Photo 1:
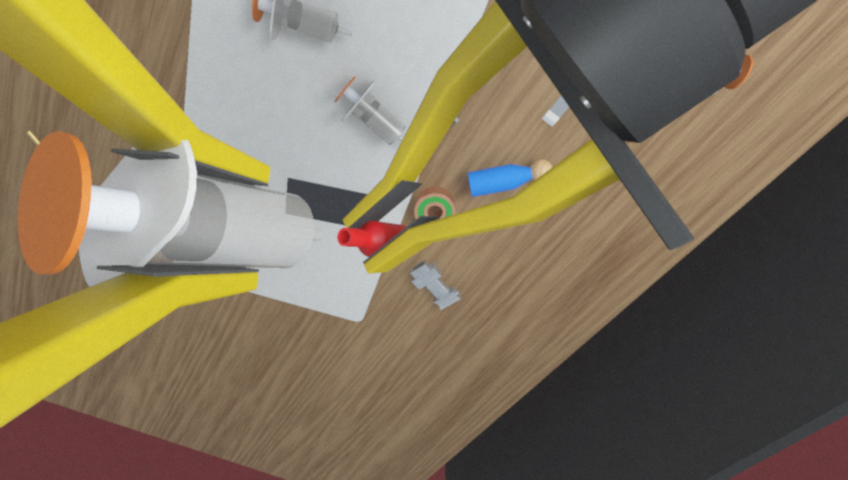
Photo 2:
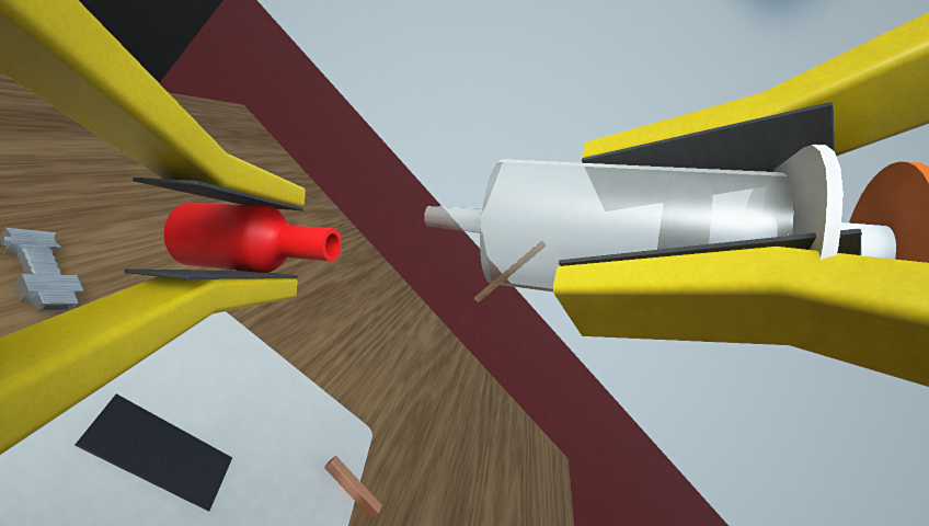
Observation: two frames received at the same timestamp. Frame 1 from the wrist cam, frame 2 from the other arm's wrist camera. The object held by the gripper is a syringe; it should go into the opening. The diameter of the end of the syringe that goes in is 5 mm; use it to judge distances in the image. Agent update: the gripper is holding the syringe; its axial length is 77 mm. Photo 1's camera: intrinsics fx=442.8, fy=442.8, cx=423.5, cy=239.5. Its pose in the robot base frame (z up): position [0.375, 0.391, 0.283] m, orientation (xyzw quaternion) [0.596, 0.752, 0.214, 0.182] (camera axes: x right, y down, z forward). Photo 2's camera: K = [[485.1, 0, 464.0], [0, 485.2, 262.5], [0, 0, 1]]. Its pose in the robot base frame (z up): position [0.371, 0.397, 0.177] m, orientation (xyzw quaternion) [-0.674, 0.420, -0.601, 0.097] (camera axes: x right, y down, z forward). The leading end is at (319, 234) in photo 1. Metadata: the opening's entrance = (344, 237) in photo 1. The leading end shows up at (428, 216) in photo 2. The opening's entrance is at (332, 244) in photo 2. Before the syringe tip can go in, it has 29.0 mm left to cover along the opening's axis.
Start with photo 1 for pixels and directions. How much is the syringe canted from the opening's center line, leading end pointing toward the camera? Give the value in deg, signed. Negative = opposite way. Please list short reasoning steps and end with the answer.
Leading end at (319, 234)
50 mm back along its center line: (180, 218)
If it were straight, that would be at (182, 224)
The difference has a component of 2.6 px away from the camera
At about 2.4 px/mm, that's 2.6 / 2.4 = 1.1 mm
Its back end leans asin(1.1 / 50) = 1° that way, so its leading end points toward the camera
=> 1
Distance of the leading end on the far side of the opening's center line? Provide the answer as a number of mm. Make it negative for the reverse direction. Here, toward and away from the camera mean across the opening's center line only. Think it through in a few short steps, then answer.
Photo 1: leading end at (319, 234), opening at (344, 237)
Photo 2: leading end at (428, 216), opening at (332, 244)
Let g be the gap along the axis, d the offset away from photo 1's camera, and s the offset downward in photo 1
s ≈ 0.0 mm
In photo 1 it looks 8.7 mm out along the axis: 0.63 g + 0.77 d = 8.7
In photo 2 it looks -7.4 mm across the axis (down is positive): 0.6 d - 0.8 s = -7.4
Solving: g = 28.9 mm, d = -12.3 mm
=> -12.3
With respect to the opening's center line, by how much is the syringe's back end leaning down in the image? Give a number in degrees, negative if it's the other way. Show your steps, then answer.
Leading end at (319, 234)
50 mm back along its center line: (180, 218)
If it were straight, that would be at (182, 224)
The difference has a component of 5.6 px up in the image
At about 3.96 px/mm, that's 5.6 / 3.96 = 1.4 mm
Its back end leans asin(1.4 / 50) = 2° that way, so its leading end points down in the image
=> -2
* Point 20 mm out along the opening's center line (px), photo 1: (311, 234)
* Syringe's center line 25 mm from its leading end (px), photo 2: (550, 227)
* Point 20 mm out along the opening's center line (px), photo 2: (406, 250)
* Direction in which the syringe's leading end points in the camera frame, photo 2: [-0.94, -0.11, 0.32]
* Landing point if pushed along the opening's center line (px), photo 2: (308, 209)
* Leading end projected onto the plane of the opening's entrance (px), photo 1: (368, 238)
